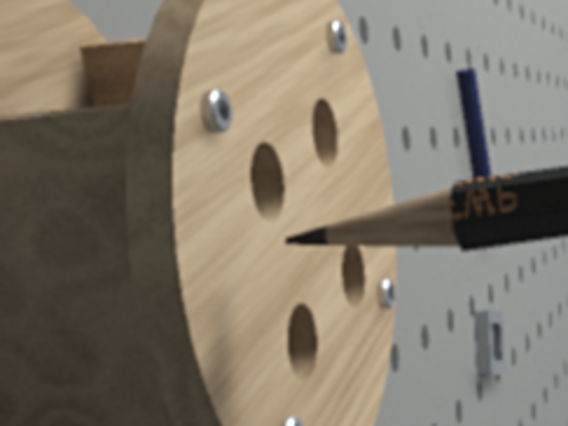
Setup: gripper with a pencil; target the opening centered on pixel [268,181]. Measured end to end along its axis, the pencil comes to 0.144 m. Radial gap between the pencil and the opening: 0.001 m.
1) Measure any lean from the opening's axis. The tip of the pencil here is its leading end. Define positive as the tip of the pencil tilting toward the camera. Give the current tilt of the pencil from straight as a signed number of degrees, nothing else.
3
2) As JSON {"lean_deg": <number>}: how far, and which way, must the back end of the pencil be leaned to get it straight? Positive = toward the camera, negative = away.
{"lean_deg": 3}
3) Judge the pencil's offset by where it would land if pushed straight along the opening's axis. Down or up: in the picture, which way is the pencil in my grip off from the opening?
down
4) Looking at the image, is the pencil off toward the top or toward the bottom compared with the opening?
It's off toward the bottom of the image.
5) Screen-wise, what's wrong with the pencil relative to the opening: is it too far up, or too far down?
It's too far down on the screen.
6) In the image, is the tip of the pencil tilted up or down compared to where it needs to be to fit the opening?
down
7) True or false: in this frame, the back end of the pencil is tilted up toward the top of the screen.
True
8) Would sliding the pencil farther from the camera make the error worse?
No
